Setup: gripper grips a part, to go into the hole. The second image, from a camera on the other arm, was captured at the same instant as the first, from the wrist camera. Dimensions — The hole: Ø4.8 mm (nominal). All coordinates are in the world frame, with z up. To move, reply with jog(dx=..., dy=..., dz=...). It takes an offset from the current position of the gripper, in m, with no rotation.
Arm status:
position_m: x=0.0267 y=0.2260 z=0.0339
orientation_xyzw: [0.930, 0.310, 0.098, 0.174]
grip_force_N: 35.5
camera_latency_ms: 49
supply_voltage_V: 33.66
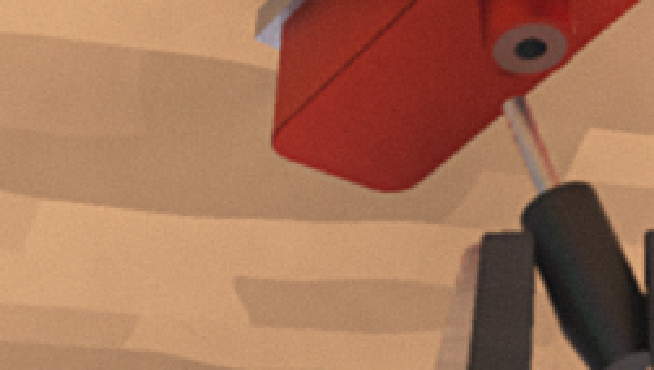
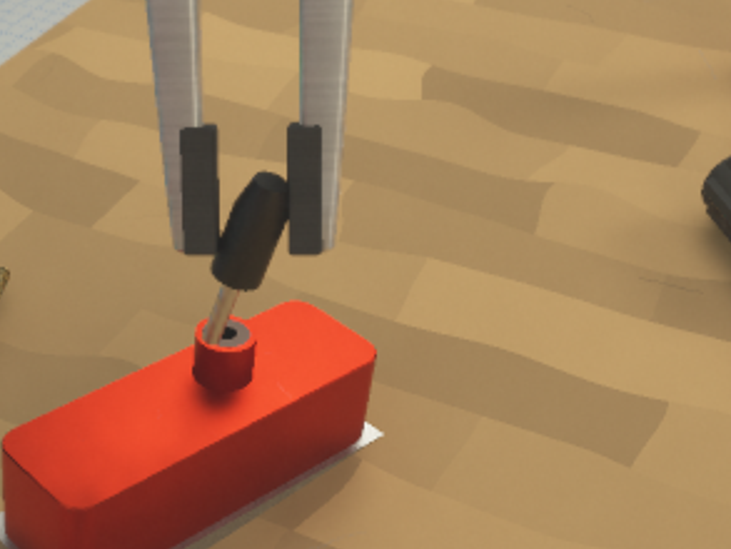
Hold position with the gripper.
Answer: jog(dx=0.0000, dy=0.0000, dz=0.0000)
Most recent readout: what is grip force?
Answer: 35.5 N
